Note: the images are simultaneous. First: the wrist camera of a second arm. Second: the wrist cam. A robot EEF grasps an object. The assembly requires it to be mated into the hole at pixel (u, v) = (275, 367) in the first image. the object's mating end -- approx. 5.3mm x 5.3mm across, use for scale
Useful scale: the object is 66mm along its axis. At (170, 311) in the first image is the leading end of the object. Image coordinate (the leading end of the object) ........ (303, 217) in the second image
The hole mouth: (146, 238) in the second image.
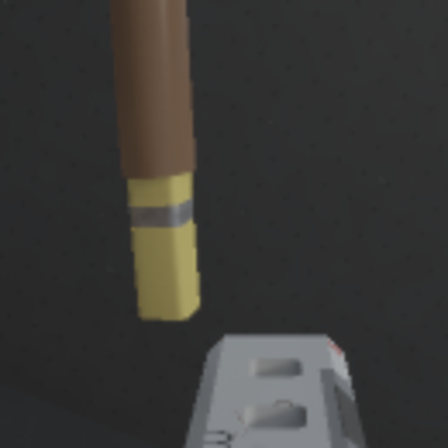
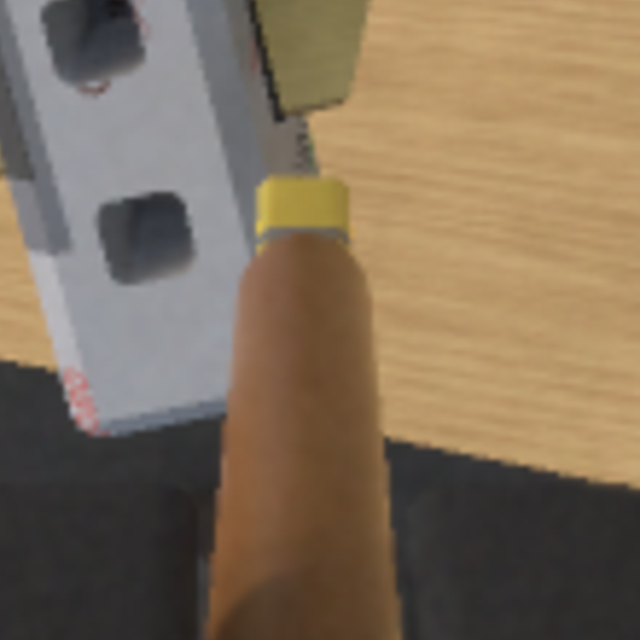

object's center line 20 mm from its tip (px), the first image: (155, 118)
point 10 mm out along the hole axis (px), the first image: (275, 276)
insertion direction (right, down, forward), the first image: [0.00, 0.95, 0.30]
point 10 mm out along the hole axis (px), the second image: (129, 303)
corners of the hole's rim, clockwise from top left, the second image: (91, 205), (180, 187), (202, 271), (113, 289)
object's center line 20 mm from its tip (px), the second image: (303, 344)
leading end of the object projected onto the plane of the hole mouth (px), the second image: (307, 178)
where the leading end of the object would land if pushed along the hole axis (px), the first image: (172, 372)
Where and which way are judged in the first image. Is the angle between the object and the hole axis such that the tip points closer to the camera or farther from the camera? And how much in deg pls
2° farther
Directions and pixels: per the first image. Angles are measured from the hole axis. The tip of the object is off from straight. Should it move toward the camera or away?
toward
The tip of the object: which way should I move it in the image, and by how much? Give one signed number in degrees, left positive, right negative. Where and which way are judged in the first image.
3°
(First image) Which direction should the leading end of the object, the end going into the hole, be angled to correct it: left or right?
left
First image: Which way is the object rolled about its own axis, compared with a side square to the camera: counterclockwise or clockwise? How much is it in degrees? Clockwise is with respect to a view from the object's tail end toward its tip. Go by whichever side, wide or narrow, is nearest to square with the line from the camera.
Can't tell exactly from this view: probably between 44° clockwise and 12° clockwise. A closer look or another angle would help.
